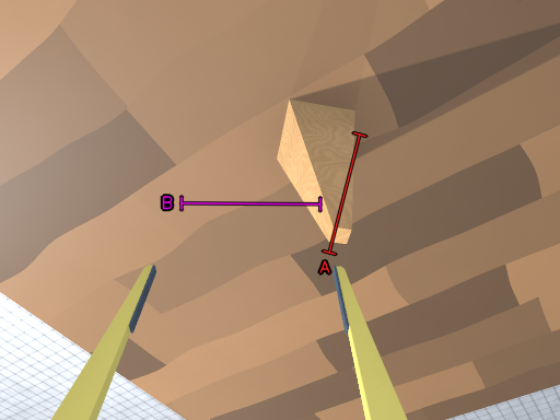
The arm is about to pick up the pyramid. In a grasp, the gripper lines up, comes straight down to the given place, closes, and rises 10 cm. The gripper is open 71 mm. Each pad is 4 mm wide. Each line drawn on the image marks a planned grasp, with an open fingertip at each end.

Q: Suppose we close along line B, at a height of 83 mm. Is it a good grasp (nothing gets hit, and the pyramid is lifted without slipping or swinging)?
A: No
